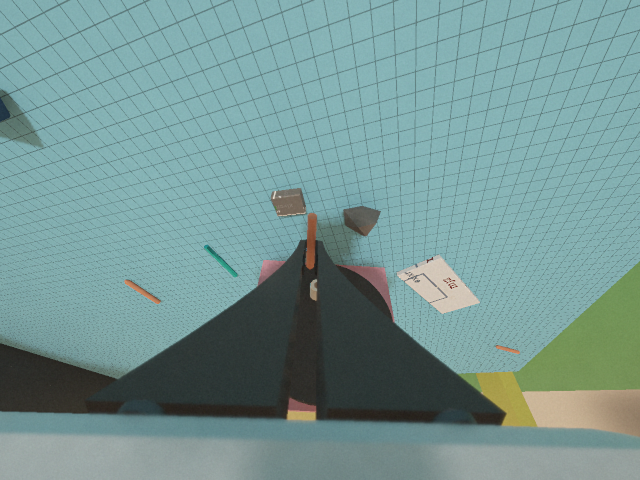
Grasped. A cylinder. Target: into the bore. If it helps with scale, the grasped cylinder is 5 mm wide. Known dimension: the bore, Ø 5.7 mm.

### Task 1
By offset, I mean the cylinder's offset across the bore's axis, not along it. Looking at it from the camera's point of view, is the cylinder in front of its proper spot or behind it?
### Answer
front

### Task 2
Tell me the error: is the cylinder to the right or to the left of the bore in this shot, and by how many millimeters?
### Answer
To the left, 6.1 millimeters

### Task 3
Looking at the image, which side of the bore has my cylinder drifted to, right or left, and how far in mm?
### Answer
Left, 6.1 mm

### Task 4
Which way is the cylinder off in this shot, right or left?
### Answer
It's off to the left.
